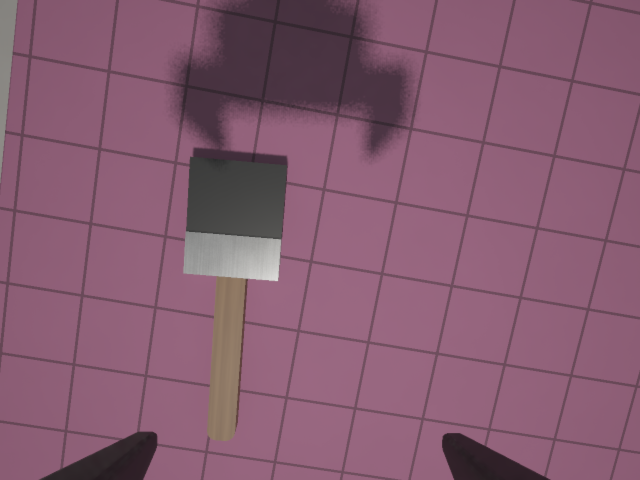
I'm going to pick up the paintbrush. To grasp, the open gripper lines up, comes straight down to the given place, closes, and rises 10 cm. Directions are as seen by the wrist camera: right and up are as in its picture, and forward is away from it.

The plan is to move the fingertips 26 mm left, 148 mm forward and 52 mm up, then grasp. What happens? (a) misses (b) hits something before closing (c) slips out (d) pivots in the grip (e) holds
a

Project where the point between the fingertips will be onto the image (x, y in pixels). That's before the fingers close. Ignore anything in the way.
(267, 246)
